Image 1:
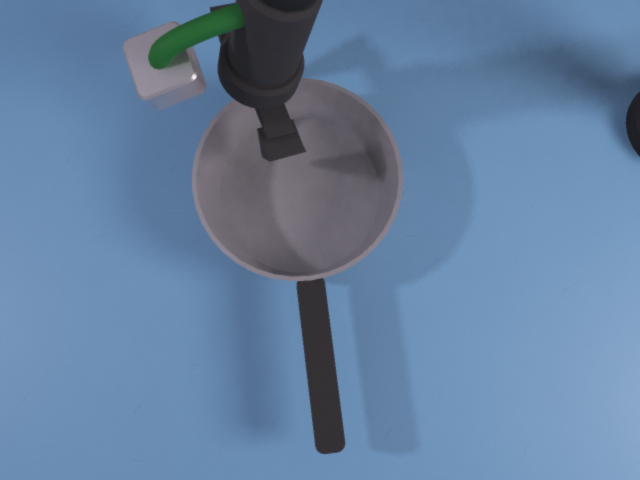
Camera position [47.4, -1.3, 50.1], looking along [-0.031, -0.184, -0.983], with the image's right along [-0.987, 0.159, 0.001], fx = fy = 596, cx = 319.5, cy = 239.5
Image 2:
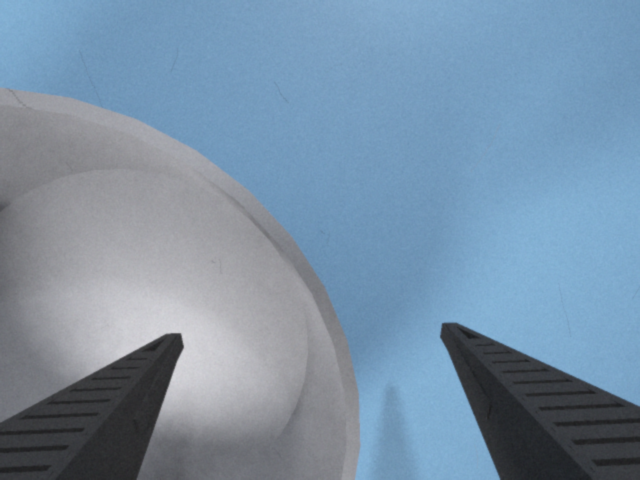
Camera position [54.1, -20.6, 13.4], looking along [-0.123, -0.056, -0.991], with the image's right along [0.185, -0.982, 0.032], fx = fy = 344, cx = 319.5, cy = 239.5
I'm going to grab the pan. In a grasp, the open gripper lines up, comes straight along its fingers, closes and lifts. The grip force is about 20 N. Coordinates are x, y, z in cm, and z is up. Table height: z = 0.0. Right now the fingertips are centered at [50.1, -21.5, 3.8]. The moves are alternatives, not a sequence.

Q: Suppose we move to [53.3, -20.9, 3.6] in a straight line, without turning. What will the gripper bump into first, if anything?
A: Nothing

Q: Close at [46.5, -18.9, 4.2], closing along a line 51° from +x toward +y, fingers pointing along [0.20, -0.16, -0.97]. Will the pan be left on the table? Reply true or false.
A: true
